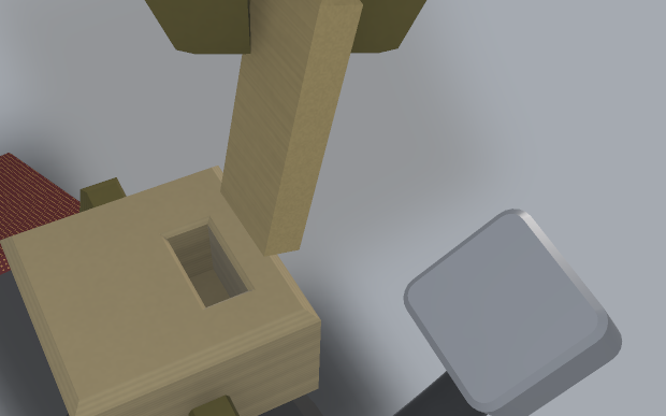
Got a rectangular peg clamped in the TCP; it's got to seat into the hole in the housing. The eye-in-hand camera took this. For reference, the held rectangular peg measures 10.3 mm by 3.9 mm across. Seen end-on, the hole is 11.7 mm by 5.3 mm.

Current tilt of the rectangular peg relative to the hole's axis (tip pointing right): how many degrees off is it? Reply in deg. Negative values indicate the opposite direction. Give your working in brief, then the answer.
Tip at (257, 224)
20 mm back along its center line: (296, 37)
If it were straight, that would be at (247, 52)
The difference has a component of 51.7 px right
At about 12.22 px/mm, that's 51.7 / 12.22 = 4.2 mm
Its rear end leans asin(4.2 / 20) = 12° that way, so its tip points left
Answer: -12
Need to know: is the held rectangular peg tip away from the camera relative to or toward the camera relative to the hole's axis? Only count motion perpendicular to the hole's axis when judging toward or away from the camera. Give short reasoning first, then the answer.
Tip at (257, 224), hole at (206, 260)
Gap along the axis ≈ 12.3 mm
Pushed straight in, it lands at (262, 300)
Its miss has a component of 44.7 px toward the camera
Scale that way ≈ 6.75 px/mm
Offset = 44.7 / 6.75 = 6.6 mm
Answer: Toward
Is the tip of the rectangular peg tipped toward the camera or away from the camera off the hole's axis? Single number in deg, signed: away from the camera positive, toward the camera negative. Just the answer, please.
-7
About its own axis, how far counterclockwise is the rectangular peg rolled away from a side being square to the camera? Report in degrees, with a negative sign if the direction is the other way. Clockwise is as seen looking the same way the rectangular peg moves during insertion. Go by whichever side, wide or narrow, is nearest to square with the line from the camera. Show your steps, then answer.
Across its tip, its midline runs from (245, 226) to (269, 222)
Square to the camera, that would run from (244, 222) to (270, 227)
So it's rolled about 33° counterclockwise
Answer: +33
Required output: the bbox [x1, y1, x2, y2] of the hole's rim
[166, 220, 248, 304]
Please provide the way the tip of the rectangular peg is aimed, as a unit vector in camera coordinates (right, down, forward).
[-0.20, 0.69, 0.69]
